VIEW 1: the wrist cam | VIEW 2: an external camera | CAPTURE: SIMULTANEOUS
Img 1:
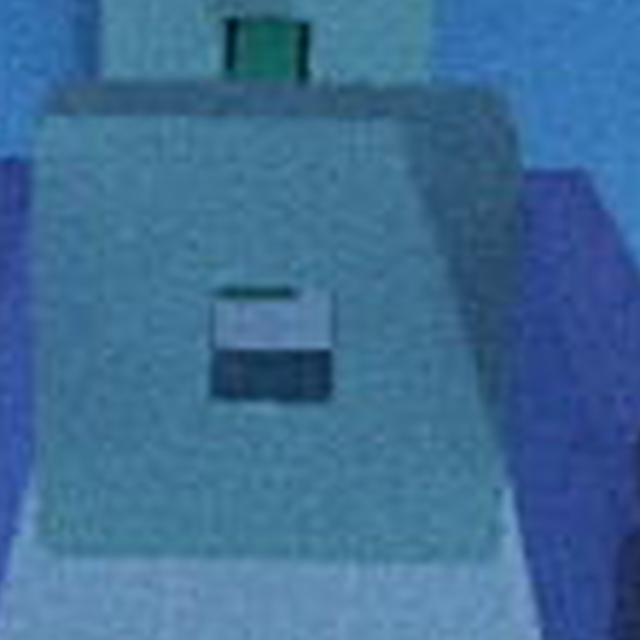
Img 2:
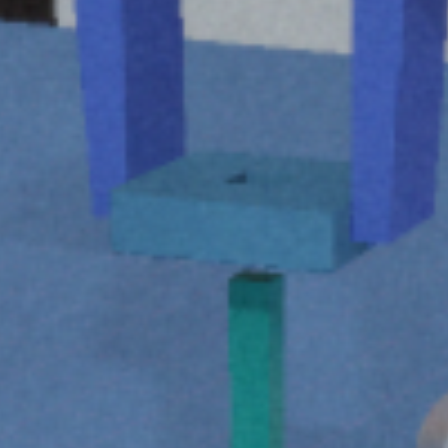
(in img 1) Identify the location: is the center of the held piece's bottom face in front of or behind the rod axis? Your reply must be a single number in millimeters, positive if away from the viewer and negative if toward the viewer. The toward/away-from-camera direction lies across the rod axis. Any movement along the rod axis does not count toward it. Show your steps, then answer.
Img 1: leading end at (273, 294), rod at (259, 262)
Img 2: leading end at (262, 238), rod at (256, 276)
Let g be the gap along the axis, d the offset away from img 1's camera, and s the offset to the right in img 1
s ≈ 1.2 mm
In img 1 it looks 2.4 mm out along the axis: 0.4 g + 0.92 d - 0.01 s = 2.4
In img 2 it looks 5.6 mm out along the axis: 0.97 g - 0.22 d - 0.09 s = 5.6
Solving: g = 5.9 mm, d = 0.1 mm
Final answer: 0.1
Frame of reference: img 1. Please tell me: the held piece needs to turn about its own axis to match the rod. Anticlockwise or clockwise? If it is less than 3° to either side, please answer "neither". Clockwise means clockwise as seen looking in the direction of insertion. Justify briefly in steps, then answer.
Across its leading end, its midline runs from (48, 290) to (499, 299)
Matched to the rod, that would run from (48, 290) to (499, 299)
So it's rolled about 0°
Final answer: neither
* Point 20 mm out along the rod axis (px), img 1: (255, 378)
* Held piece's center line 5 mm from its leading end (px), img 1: (273, 323)
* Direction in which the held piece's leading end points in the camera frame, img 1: [0.00, -0.22, 0.97]
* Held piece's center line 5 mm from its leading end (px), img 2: (262, 204)
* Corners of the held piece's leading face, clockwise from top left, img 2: (107, 252), (201, 205), (409, 224), (331, 275)
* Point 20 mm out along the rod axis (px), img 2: (254, 142)
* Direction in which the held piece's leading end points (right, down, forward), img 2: [-0.03, 0.92, 0.40]
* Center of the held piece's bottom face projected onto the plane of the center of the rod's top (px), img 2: (263, 277)
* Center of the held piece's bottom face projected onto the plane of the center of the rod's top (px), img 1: (274, 263)
